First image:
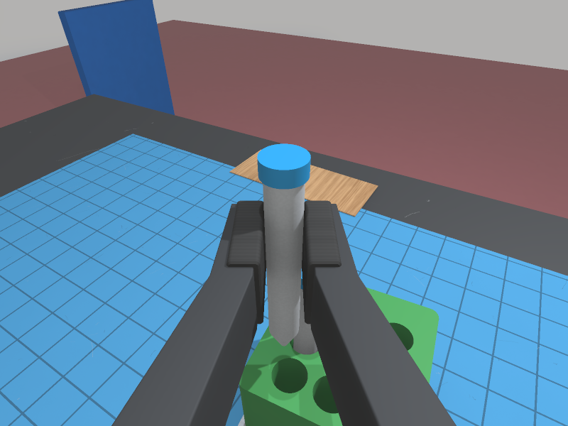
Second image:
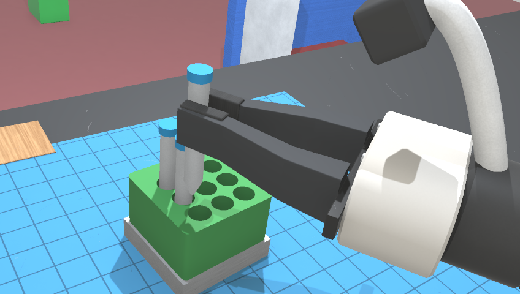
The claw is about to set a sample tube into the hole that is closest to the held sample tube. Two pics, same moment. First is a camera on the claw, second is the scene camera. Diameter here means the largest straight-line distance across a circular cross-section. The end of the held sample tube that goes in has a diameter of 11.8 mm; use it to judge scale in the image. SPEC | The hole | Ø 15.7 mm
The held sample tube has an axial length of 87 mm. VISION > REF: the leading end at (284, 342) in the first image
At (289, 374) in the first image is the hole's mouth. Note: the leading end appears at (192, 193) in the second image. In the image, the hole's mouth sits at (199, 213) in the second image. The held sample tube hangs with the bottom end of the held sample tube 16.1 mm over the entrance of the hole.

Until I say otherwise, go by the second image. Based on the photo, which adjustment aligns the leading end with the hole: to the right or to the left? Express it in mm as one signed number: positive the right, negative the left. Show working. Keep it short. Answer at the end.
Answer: Leading end at (192, 193), hole at (199, 213)
Gap along the axis ≈ 16.1 mm
Pushed straight in, it lands at (191, 212)
Its miss has a component of 8.7 px to the left
Scale that way ≈ 1.54 px/mm
Offset = 8.7 / 1.54 = 5.6 mm
Answer: 5.6
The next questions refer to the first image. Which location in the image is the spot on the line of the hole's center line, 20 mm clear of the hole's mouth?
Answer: (290, 348)
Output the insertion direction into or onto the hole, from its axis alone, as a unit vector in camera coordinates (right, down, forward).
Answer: [0.00, 0.79, 0.61]
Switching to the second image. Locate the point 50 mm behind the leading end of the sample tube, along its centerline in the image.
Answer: (196, 126)
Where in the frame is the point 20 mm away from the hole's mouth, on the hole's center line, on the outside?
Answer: (201, 189)
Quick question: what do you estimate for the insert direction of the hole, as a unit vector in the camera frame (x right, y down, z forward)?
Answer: [-0.12, 0.83, 0.55]
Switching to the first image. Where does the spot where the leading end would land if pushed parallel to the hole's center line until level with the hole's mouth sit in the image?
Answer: (284, 363)
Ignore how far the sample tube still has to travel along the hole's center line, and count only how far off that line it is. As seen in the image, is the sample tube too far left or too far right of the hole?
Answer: Too far left
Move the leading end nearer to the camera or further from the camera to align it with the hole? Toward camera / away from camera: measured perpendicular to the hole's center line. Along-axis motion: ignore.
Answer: Nearer
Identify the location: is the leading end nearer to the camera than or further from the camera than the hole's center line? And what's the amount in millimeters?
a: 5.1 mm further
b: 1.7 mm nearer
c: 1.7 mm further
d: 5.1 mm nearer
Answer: a
